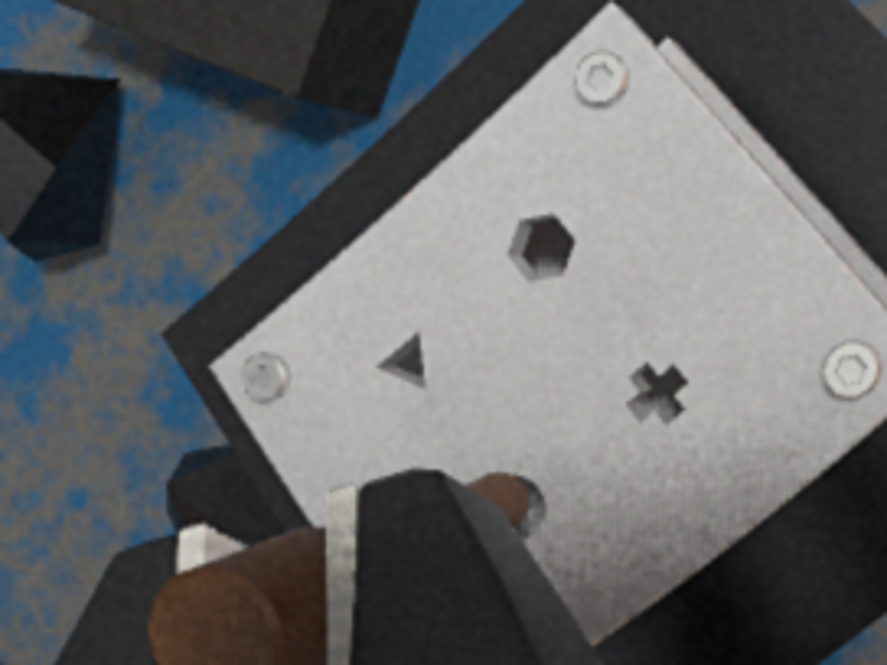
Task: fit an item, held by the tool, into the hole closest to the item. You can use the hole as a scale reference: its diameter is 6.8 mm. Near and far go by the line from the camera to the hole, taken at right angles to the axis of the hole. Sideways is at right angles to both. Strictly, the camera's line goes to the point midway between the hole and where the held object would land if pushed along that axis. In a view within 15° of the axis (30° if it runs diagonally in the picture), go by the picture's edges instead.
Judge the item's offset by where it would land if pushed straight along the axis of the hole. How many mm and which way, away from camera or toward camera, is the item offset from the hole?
1.9 mm toward the camera.
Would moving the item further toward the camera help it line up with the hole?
No
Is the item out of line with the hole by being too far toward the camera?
Yes
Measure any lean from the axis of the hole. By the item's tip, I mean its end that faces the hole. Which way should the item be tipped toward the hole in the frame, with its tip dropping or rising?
dropping
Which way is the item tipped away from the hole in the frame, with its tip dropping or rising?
rising
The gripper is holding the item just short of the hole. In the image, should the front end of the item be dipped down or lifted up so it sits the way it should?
down
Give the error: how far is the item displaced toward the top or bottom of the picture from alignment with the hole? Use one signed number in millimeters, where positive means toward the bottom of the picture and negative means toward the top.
-1.0 mm
